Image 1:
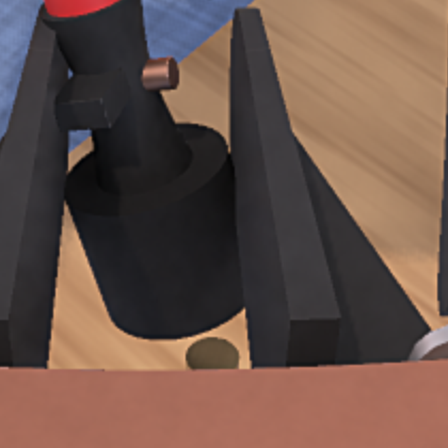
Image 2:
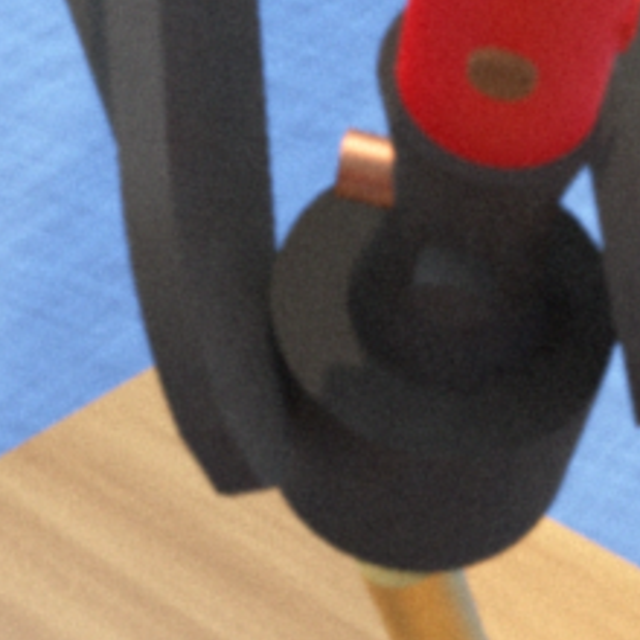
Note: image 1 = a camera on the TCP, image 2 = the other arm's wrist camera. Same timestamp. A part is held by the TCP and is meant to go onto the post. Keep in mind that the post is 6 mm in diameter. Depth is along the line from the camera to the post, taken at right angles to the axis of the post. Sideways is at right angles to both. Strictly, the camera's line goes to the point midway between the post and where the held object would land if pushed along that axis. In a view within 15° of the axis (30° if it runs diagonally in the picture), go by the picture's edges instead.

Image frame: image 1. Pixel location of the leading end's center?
(185, 290)
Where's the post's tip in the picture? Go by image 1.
(212, 356)
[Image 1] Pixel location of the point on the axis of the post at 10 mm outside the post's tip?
(215, 295)
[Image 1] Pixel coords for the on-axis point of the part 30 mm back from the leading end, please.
(102, 37)
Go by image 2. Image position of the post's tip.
(402, 544)
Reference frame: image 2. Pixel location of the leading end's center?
(418, 435)
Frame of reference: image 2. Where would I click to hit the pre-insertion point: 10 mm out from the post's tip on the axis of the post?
(367, 456)
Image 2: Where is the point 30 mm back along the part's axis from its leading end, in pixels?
(486, 138)
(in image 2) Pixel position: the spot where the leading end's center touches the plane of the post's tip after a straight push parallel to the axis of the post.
(453, 534)
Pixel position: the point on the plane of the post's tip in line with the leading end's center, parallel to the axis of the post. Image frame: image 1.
(184, 358)
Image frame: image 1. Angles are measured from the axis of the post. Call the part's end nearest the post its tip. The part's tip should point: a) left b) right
a
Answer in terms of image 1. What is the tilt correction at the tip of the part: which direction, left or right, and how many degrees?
Left, 16°
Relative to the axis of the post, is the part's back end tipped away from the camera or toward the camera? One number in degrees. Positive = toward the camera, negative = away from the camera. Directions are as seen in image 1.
-9
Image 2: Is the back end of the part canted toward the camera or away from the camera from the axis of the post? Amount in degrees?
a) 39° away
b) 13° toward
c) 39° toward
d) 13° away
b
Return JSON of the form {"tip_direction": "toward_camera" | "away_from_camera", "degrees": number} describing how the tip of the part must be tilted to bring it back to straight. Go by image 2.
{"tip_direction": "toward_camera", "degrees": 13}
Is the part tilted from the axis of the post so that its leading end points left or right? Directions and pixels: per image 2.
Left
